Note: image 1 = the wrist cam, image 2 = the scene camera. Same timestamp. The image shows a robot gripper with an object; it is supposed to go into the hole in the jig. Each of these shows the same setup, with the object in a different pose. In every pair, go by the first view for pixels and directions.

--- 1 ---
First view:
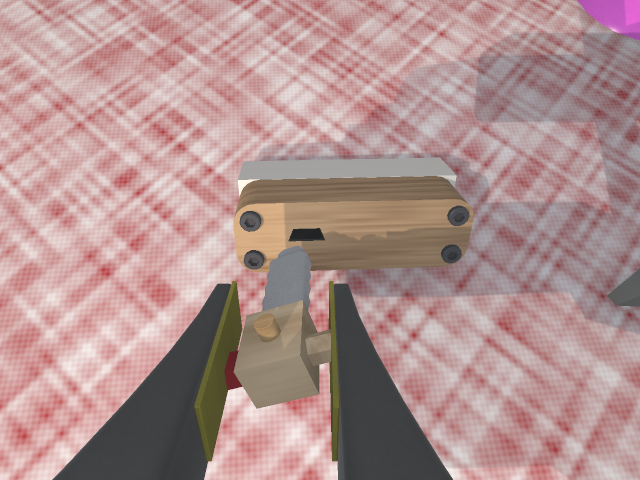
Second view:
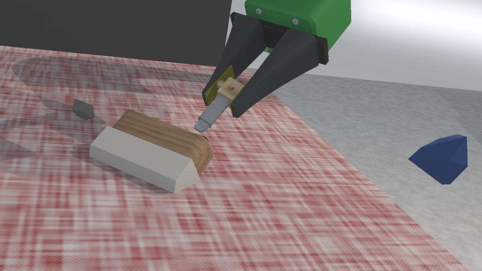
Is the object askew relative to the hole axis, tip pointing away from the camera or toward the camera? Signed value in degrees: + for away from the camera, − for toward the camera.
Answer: -0.4

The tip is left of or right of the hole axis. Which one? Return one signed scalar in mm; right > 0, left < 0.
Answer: -4.6

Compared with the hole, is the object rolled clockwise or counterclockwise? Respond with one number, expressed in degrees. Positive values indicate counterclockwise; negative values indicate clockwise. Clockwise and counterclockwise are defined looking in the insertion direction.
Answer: 18.7
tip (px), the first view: (292, 249)
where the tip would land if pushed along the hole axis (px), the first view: (292, 233)

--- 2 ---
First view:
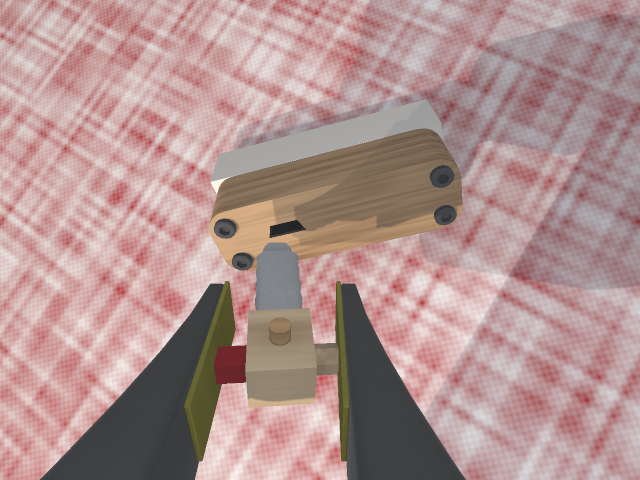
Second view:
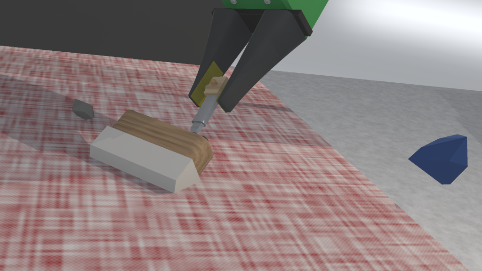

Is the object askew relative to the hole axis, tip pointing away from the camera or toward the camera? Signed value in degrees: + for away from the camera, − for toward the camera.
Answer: 6.0

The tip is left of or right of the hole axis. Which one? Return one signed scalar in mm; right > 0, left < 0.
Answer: -2.4

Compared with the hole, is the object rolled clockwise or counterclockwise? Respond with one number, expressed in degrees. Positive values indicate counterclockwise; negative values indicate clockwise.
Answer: -17.4
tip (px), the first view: (276, 245)
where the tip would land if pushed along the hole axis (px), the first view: (277, 230)

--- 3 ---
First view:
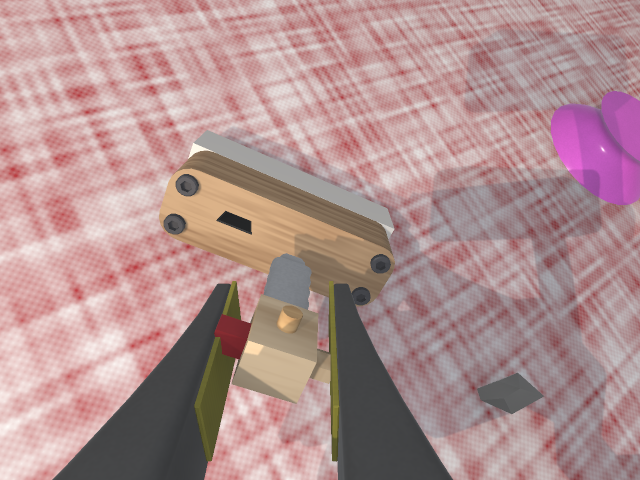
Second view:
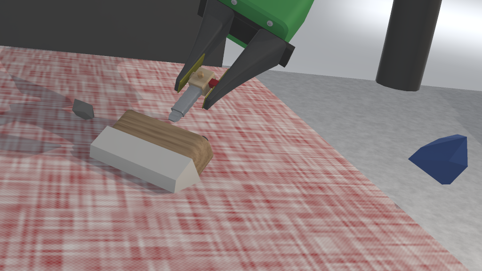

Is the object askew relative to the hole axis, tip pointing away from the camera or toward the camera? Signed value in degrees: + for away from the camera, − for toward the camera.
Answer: 3.3

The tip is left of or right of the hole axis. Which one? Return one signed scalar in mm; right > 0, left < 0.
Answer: 19.3

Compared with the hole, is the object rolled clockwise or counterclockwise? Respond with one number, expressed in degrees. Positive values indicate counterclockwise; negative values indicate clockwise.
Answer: 3.1
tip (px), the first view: (292, 258)
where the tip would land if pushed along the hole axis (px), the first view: (294, 243)
